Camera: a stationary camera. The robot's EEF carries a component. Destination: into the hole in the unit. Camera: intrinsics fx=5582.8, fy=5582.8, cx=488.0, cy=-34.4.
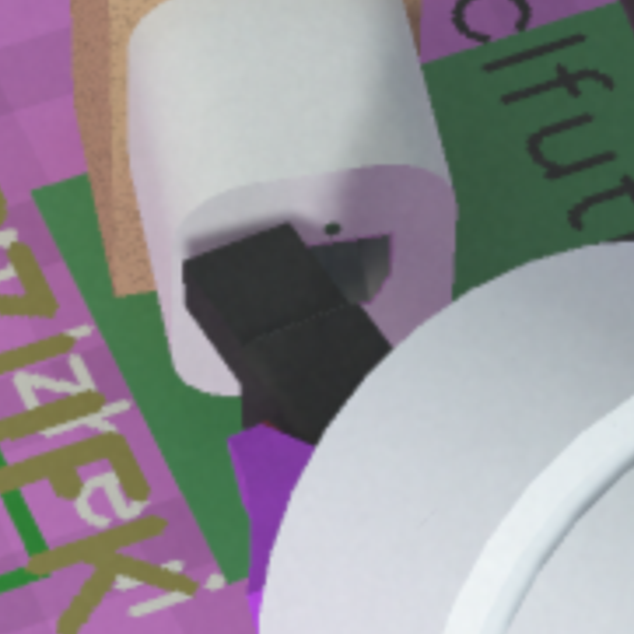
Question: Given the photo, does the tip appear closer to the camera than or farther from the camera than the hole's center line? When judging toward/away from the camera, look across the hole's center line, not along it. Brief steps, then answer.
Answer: Tip at (236, 277), hole at (330, 275)
Gap along the axis ≈ 4.9 mm
Pushed straight in, it lands at (229, 244)
Its miss has a component of 54.0 px closer to the camera
Scale that way ≈ 5.16 px/mm
Offset = 54.0 / 5.16 = 10.5 mm
So: Closer
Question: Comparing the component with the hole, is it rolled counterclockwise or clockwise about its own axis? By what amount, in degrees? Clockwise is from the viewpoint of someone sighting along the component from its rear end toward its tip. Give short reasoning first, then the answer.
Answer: Across its tip, its midline runs from (183, 297) to (290, 258)
Matched to the hole, that would run from (183, 297) to (290, 258)
So it's rolled about 0°
So: 0°
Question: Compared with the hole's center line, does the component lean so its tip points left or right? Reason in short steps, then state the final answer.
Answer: Tip at (236, 277)
20 mm back along its center line: (314, 385)
If it were straight, that would be at (269, 416)
The difference has a component of 51.3 px right
At about 8.89 px/mm, that's 51.3 / 8.89 = 5.8 mm
Its rear end leans asin(5.8 / 20) = 17° that way, so its tip points left
So: Left
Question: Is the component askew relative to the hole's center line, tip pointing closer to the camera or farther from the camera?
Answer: Farther
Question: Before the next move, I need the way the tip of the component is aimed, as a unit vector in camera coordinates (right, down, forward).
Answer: [-0.47, -0.57, 0.68]
